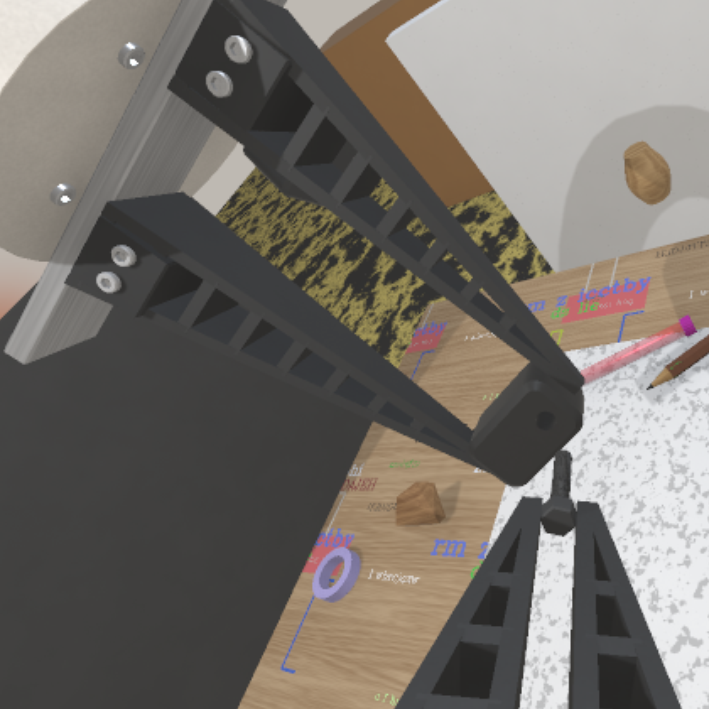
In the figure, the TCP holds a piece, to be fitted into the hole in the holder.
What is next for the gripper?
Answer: Shift the piece 5.1 mm to the left. Then slide it straight in.
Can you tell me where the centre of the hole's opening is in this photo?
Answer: [545, 420]
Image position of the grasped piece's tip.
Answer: [563, 456]
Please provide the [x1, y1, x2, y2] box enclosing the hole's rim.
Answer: [535, 411, 556, 430]
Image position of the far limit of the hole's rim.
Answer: [544, 430]
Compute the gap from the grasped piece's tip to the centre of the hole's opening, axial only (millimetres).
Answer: 16.4 mm
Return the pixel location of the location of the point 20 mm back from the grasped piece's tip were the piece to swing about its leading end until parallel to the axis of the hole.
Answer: [559, 509]
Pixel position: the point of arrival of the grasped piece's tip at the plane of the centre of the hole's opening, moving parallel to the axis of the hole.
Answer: [565, 423]
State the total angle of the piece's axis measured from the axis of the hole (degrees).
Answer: 0 deg
